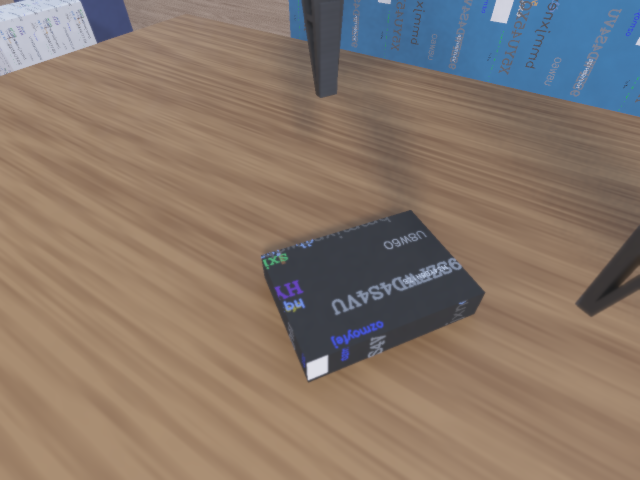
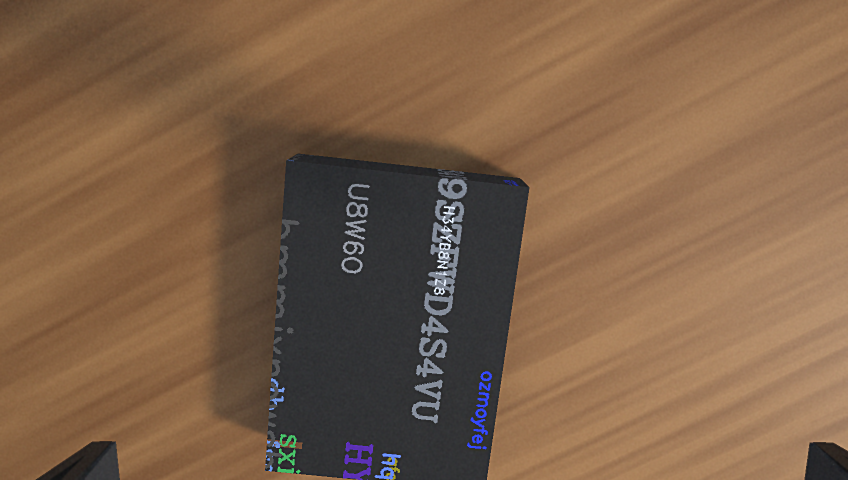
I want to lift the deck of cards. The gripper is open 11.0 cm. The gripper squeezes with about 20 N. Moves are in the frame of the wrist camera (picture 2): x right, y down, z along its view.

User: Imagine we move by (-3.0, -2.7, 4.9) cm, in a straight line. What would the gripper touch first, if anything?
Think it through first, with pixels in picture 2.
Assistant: Path of the gripper's tip: (463, 463) to (319, 277)
Height above the table: 8.0 cm to 2.6 cm
Nothing is in the way.
Answer: Nothing
